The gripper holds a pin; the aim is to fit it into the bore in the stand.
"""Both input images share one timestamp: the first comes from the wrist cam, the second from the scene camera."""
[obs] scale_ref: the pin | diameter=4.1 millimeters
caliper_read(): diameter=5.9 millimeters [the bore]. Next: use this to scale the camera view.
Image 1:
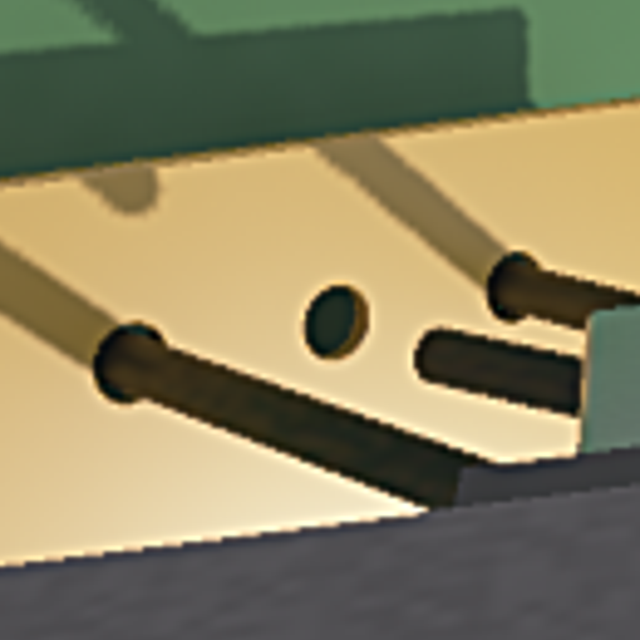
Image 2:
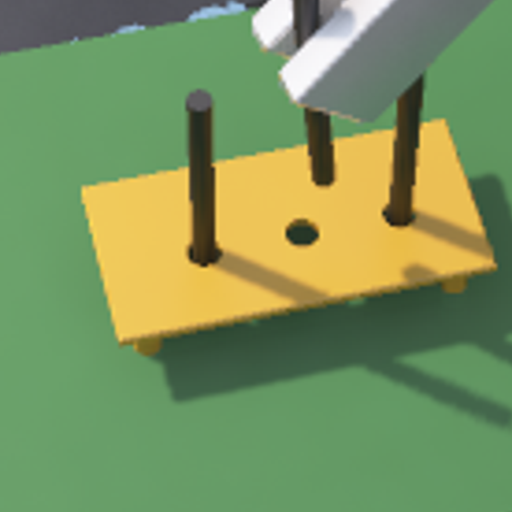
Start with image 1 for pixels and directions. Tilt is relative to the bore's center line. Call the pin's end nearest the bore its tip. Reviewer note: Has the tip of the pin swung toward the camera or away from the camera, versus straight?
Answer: The tip has swung 4° toward the camera.
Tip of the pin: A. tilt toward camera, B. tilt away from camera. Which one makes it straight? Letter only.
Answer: B
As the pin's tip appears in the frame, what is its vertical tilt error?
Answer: Tip tilted down
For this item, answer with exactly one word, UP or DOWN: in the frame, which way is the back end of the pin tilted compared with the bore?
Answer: UP
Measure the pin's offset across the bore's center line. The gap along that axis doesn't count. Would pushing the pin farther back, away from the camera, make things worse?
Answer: No
